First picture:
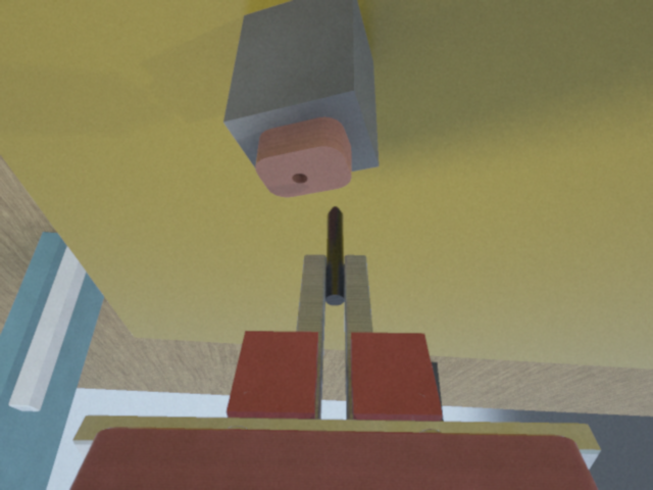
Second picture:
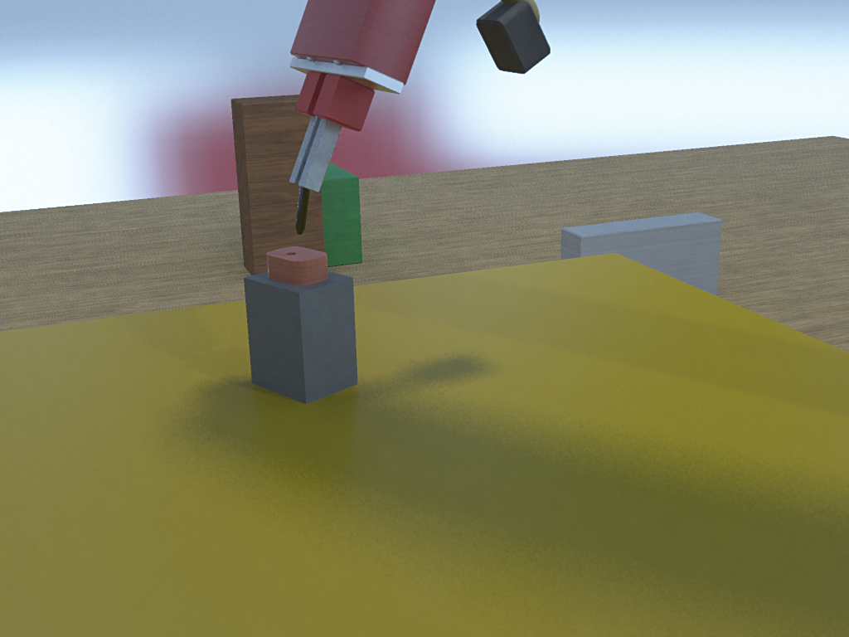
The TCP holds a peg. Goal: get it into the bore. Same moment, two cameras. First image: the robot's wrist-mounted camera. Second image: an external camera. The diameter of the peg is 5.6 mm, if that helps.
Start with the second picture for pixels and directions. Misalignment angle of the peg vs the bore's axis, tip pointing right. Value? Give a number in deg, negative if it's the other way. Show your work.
Tip at (299, 234)
20 mm back along its center line: (304, 197)
If it were straight, that would be at (297, 198)
The difference has a component of 6.8 px right
At about 1.86 px/mm, that's 6.8 / 1.86 = 3.7 mm
Its rear end leans asin(3.7 / 20) = 11° that way, so its tip points left
=> -11
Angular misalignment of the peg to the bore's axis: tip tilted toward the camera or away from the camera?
toward
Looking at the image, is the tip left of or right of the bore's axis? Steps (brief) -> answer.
Tip at (299, 234), bore at (291, 253)
Gap along the axis ≈ 13.8 mm
Pushed straight in, it lands at (301, 258)
Its miss has a component of 9.5 px right
Scale that way ≈ 1.82 px/mm
Offset = 9.5 / 1.82 = 5.2 mm
=> right
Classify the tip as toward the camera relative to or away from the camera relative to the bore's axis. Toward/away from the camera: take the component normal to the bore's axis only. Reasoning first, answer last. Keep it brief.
The second picture: tip at (299, 234), bore at (291, 253)
The first picture: tip at (335, 208), bore at (299, 178)
Let g be the gap along the axis, d the offset away from the second picture's camera, and s the offset to the right in the second picture
s ≈ 5.2 mm
In the second picture it looks 10.3 mm out along the axis: 0.97 g + 0.25 d = 10.3
In the first picture it looks 13.1 mm across the axis (right is positive): -0.96 d + 0.28 s = 13.1
Solving: g = 13.7 mm, d = -12.1 mm
=> toward
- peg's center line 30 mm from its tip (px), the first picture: (335, 276)
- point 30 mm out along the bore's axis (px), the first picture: (295, 248)
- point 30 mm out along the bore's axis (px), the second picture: (287, 200)
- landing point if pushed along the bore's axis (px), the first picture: (335, 178)
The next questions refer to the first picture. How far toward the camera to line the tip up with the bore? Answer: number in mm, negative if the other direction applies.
-1.0
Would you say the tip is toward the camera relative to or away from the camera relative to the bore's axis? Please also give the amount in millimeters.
toward, 1.0 mm
